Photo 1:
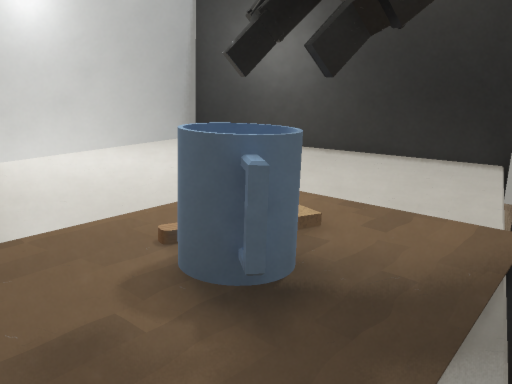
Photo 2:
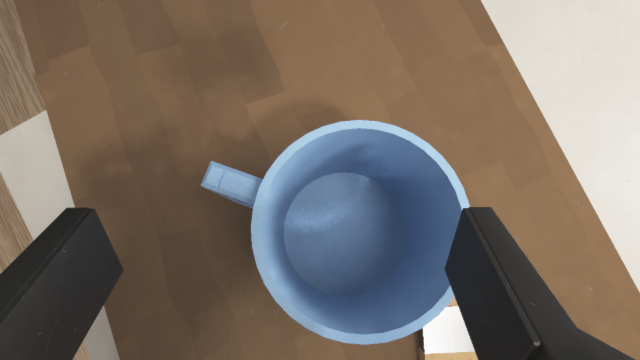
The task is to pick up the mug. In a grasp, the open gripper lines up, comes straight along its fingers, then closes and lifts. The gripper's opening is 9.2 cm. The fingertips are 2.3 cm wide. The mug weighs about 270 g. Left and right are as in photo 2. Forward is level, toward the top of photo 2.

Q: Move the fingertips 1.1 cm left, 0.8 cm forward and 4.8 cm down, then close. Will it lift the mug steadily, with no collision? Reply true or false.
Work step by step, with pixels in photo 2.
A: Open fingertips: [154, 221] and [381, 220]
Their height above the table: 9.5 cm
Way in: clear.
The fingers overlap it by 1.6 cm from their tips.
Width at the pads: 0.8 cm
Once gripped, the pads press on it about 10° from head-on.
Weight: about 270 g
Center of mass: [339, 227]
The pads can hold that.
Answer: true
